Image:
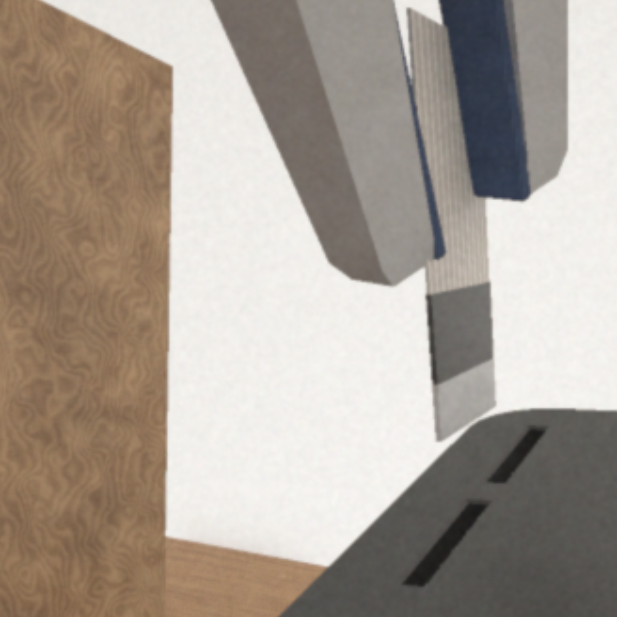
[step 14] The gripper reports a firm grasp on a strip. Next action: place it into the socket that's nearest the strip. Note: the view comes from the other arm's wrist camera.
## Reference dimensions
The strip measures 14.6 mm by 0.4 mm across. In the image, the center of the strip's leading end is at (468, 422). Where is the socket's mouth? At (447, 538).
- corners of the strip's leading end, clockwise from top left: (436, 441), (490, 406), (495, 406), (442, 441)
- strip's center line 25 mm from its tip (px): (447, 53)
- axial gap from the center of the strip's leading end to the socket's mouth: 0.81 cm
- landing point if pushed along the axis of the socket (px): (475, 518)
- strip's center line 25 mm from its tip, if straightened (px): (440, 49)
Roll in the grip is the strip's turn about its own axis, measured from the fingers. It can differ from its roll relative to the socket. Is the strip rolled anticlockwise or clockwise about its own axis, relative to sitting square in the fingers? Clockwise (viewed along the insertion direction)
anticlockwise
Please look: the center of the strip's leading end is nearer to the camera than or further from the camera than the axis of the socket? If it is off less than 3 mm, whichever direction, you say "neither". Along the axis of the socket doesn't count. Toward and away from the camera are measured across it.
further
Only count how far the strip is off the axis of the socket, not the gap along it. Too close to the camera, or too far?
Too far.
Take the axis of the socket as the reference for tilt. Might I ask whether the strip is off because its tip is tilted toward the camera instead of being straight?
Yes
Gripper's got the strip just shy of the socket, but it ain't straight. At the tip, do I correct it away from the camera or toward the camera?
Away
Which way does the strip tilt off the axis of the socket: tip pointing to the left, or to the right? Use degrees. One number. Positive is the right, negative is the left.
-1
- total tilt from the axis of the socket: 7 deg
